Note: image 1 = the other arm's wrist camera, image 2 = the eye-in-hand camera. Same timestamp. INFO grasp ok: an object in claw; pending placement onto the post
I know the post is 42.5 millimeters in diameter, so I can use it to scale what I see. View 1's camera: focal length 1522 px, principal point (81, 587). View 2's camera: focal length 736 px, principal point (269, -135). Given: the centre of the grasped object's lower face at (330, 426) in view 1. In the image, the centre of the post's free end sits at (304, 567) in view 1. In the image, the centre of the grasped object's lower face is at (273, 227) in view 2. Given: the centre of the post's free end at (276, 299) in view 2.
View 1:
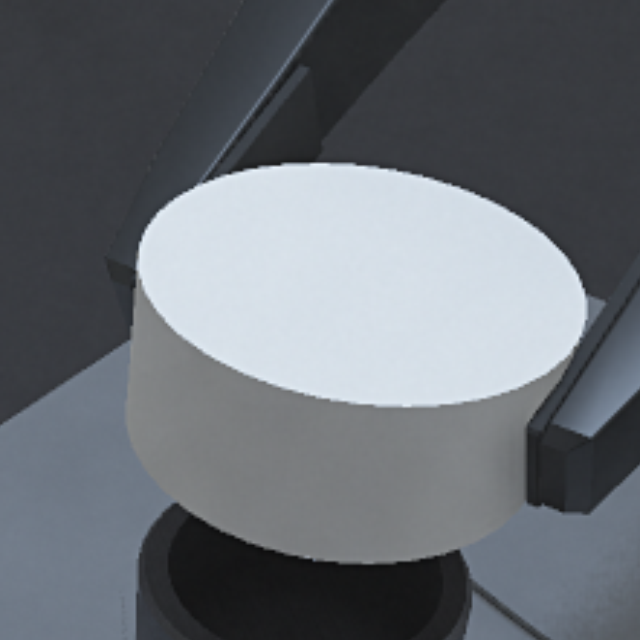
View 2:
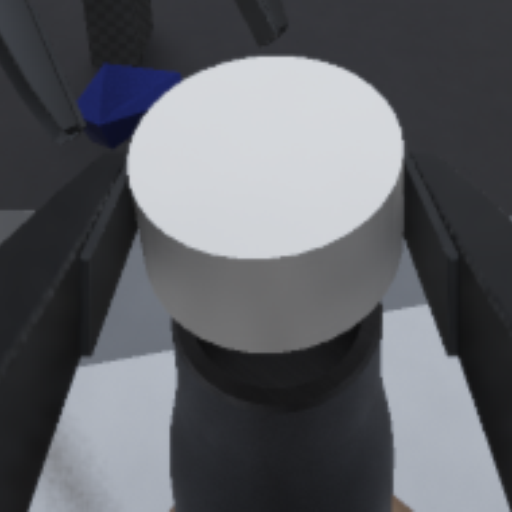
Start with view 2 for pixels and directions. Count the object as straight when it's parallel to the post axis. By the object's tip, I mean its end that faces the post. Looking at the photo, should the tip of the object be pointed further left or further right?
It should be pointed further left.

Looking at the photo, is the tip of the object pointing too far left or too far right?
It's pointing too far right.
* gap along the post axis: 21.2 mm
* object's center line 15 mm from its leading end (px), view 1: (351, 318)
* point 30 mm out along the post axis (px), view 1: (330, 369)

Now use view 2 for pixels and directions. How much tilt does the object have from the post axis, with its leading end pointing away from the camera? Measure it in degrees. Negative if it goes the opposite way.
+1

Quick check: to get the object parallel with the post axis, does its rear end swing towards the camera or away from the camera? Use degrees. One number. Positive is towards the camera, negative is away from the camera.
-1
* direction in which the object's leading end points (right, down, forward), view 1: [-0.04, 0.73, 0.69]

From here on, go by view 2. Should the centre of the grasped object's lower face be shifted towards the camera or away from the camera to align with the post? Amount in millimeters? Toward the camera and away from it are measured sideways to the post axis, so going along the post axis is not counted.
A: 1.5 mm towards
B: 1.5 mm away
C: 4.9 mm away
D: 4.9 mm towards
B

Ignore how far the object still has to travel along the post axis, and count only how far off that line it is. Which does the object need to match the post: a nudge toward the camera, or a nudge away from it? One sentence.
It needs a nudge away from the camera.
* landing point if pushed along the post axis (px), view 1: (311, 561)
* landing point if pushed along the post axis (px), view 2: (275, 306)
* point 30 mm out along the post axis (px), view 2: (272, 184)

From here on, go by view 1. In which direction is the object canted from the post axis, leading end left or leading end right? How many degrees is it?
2° left

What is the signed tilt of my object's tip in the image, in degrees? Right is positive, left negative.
-2°
